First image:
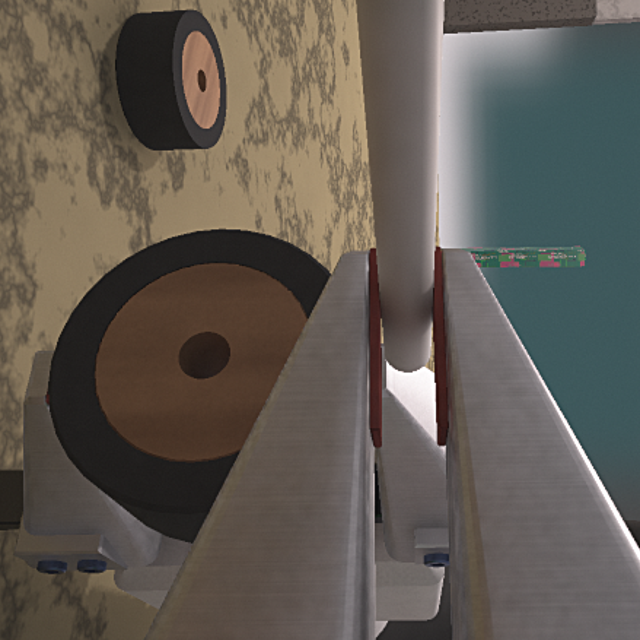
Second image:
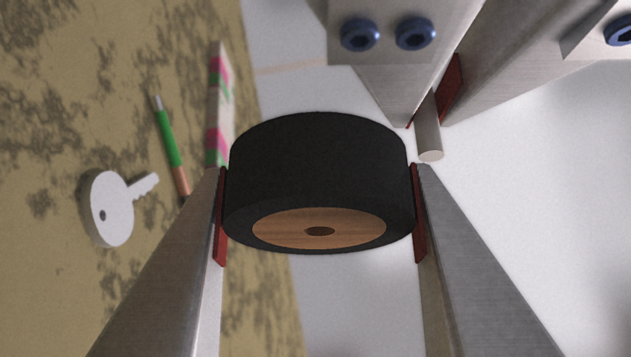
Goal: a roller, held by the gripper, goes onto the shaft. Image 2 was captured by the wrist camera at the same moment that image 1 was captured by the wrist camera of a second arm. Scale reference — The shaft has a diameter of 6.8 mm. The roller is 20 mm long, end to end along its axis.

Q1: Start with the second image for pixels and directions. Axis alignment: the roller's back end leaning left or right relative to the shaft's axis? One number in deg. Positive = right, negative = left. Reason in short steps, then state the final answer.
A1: Leading end at [317, 159]
10 mm back along its center line: [318, 194]
If it were straight, that would be at [318, 194]
The difference has a component of 0.0 px right
At about 3.94 px/mm, that's 0.0 / 3.94 = 0.0 mm
Its back end leans asin(0.0 / 10) = 0° that way
So: 0
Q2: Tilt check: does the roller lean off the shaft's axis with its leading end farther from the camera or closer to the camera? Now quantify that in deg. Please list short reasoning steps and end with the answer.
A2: If it were straight, the roller would be seen about 62° from end-on
It's seen about 62° from end-on
Its back end leans 62 - 62 = 0°
So: 0°
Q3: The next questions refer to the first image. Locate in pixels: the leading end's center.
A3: [204, 355]
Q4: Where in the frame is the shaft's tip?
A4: [407, 351]
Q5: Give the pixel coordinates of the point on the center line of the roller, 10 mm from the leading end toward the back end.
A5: [219, 382]
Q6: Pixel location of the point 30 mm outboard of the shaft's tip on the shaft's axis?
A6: [409, 424]
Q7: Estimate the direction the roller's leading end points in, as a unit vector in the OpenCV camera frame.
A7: [-0.02, -0.50, -0.87]
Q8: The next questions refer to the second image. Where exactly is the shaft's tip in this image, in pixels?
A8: [431, 156]
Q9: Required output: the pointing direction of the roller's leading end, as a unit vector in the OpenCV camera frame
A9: [-0.02, -0.90, 0.43]
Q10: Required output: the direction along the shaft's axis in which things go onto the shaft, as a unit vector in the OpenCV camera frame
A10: [-0.02, -0.90, 0.43]
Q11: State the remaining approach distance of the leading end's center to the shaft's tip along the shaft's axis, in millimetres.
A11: 0.2 mm
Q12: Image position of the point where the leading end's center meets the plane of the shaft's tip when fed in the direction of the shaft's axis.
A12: [317, 159]
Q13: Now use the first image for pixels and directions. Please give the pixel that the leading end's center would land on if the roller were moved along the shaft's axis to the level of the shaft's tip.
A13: [204, 354]
